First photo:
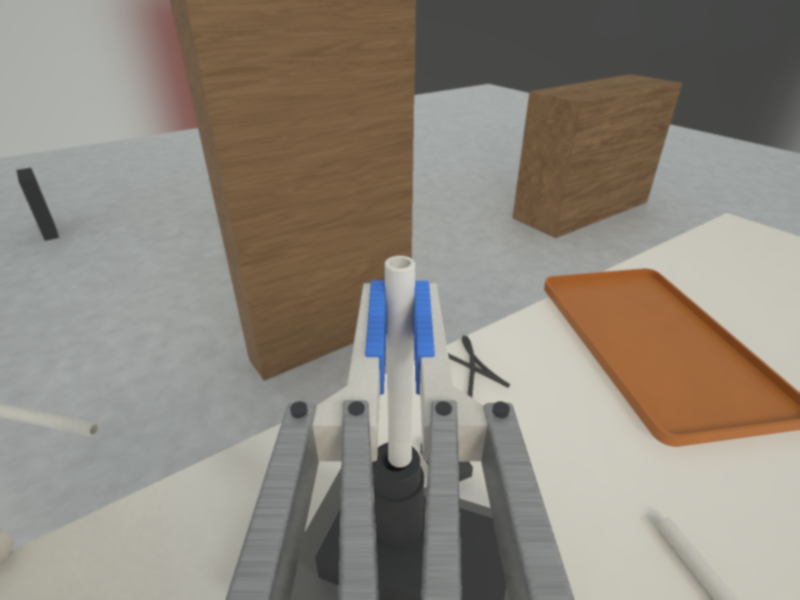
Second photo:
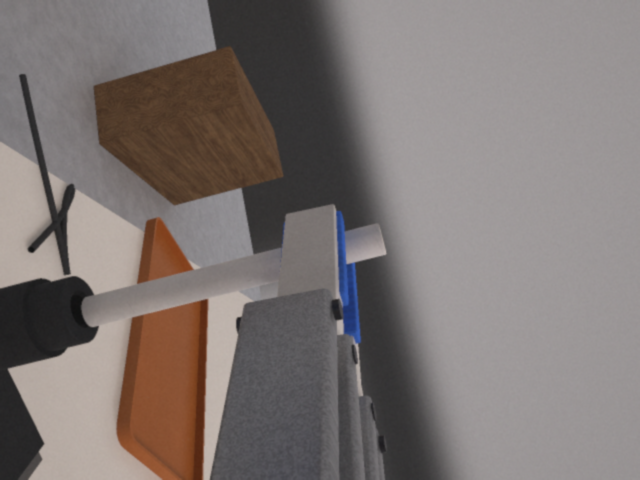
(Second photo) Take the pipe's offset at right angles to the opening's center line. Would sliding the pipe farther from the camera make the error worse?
Yes
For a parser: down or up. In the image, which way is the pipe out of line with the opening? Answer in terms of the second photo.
down
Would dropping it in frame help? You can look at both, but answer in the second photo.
No
